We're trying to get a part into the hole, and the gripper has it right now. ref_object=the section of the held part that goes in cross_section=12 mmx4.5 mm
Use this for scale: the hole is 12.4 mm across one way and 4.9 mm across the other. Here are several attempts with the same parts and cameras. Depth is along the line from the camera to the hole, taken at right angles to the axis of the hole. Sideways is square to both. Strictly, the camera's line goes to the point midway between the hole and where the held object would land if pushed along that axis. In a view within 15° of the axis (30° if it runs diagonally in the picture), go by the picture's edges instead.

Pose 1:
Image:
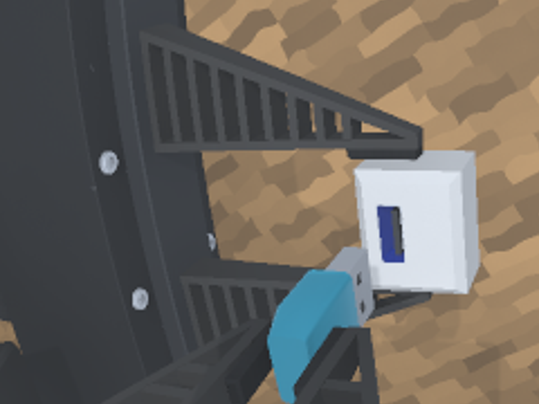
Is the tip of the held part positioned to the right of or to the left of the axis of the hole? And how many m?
0.0000 m
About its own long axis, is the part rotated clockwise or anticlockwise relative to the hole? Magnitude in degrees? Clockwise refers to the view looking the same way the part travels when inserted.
0°
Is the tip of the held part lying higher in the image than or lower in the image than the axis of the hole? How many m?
0.0000 m
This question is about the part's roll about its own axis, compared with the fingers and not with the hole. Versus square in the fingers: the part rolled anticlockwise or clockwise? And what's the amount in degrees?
0°
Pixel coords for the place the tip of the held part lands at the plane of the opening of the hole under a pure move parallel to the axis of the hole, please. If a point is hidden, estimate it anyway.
(390, 234)

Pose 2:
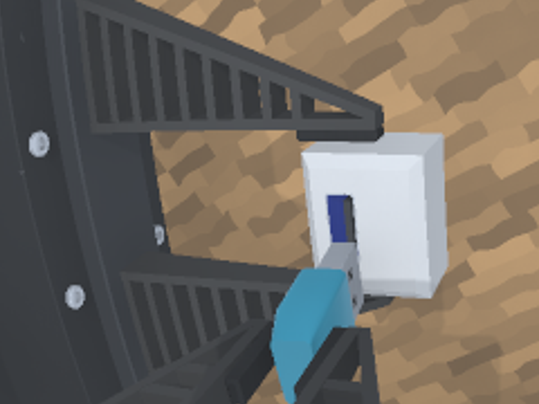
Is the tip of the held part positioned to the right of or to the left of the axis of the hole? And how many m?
Right, 0.0056 m
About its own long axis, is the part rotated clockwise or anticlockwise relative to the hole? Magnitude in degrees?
Anticlockwise, 1°
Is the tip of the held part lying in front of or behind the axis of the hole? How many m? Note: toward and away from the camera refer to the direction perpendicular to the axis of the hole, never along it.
Behind, 0.0057 m
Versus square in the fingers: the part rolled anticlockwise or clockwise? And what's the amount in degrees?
0°
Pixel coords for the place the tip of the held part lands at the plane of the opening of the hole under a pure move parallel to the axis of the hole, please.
(349, 270)

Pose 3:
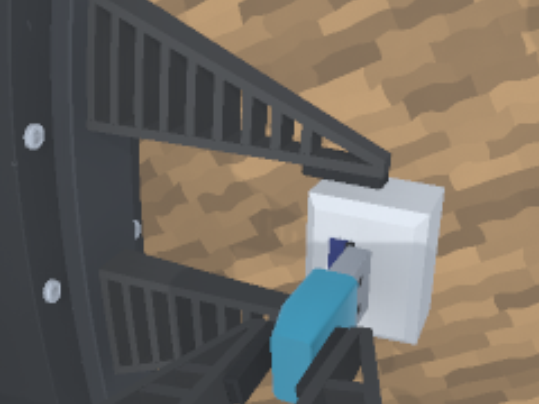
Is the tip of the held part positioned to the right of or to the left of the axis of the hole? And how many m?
Right, 0.0033 m
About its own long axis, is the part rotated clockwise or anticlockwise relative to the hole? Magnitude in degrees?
0°
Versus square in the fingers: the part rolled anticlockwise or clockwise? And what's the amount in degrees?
Clockwise, 10°
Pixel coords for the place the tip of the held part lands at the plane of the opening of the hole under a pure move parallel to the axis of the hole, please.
(358, 276)

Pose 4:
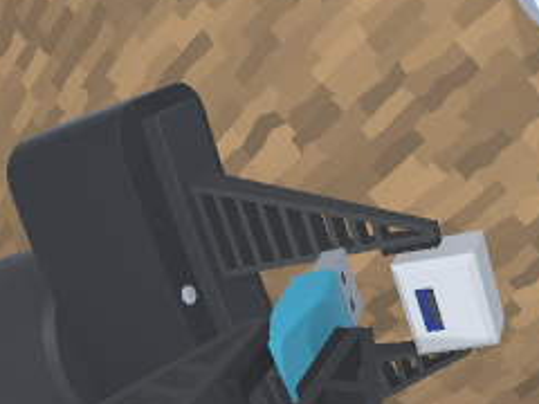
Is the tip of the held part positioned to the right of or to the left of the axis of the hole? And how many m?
Left, 0.0193 m
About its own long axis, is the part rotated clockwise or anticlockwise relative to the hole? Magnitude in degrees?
Clockwise, 1°
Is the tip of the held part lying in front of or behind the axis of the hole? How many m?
In front, 0.0251 m
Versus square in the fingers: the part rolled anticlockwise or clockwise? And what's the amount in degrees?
Anticlockwise, 11°
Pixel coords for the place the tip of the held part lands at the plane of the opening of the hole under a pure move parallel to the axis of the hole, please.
(403, 193)

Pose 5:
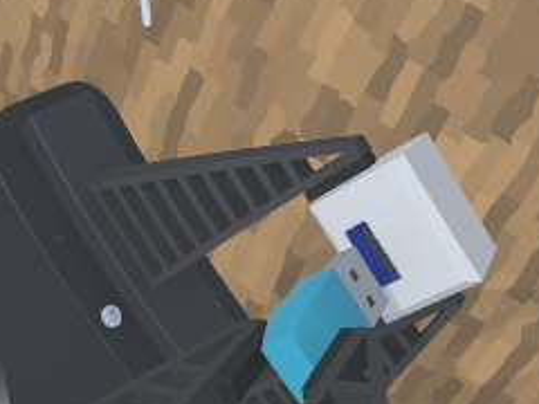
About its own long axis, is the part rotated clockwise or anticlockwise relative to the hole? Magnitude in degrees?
Clockwise, 2°
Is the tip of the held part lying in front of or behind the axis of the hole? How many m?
Behind, 0.0028 m
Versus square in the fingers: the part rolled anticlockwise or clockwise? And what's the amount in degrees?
Anticlockwise, 27°
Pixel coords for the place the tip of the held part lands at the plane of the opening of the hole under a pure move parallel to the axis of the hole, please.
(369, 268)

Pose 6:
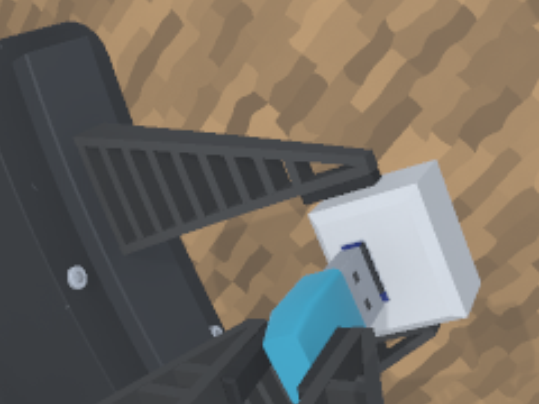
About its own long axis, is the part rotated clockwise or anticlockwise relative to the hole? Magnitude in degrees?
0°
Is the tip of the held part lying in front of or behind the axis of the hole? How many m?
Behind, 0.0001 m
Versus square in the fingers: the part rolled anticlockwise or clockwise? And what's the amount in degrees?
Anticlockwise, 17°
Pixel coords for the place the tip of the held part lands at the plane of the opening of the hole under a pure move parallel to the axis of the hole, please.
(365, 274)
